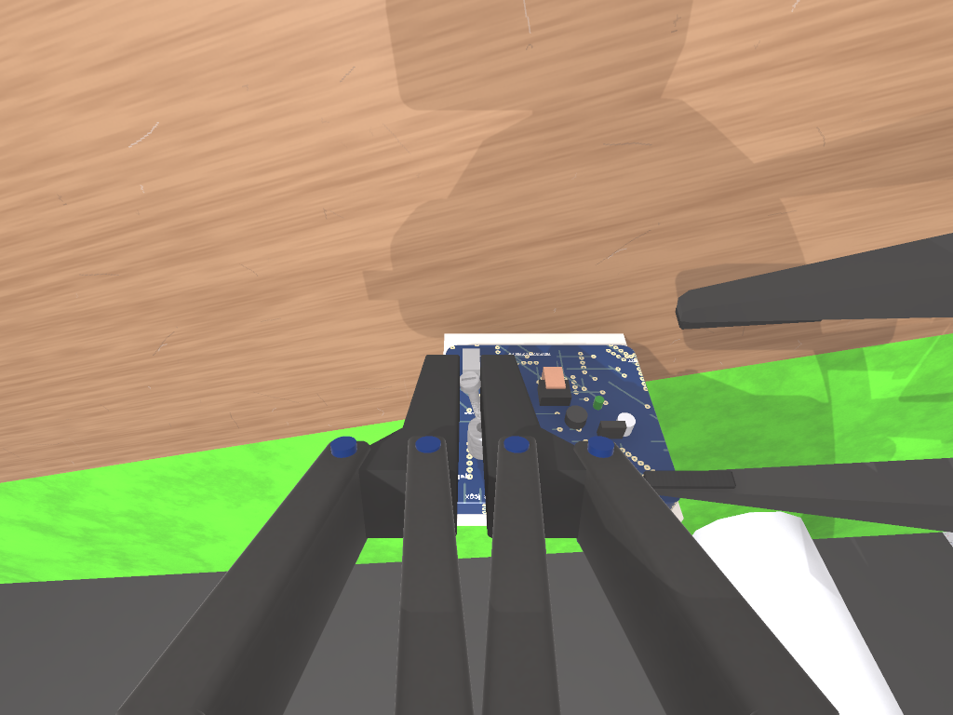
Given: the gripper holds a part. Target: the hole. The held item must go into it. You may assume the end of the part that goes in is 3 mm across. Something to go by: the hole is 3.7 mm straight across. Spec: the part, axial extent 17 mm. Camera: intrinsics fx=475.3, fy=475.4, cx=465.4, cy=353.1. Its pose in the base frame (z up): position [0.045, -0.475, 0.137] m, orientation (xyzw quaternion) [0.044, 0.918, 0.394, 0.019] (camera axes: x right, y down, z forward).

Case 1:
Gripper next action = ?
Swing the part's back end 12° to the right, pivoting on its tip. Shift the part 1 mm to the right and 3 mm nearer to the camera. Then slide it straight in.
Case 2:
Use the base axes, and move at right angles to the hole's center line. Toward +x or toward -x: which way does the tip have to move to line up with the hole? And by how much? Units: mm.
1 mm -x
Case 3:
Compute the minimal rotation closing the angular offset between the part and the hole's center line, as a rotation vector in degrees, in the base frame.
[1, 0, -12]
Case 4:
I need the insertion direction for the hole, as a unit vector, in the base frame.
[0.10, 1.00, 0.00]
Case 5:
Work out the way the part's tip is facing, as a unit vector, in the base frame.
[-0.11, 0.99, -0.01]
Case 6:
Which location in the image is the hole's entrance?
[482, 427]
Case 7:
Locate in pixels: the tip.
[480, 414]
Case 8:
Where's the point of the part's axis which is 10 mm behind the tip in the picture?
[473, 394]
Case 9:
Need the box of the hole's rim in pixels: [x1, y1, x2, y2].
[476, 422, 489, 432]
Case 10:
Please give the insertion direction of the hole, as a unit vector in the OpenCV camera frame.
[0.00, 0.69, 0.73]
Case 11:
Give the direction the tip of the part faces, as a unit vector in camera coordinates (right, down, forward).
[0.21, 0.67, 0.72]
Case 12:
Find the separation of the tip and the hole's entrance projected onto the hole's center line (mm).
3
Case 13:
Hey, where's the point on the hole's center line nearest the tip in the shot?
[483, 422]
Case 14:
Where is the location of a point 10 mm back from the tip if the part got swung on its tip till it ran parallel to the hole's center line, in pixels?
[481, 393]
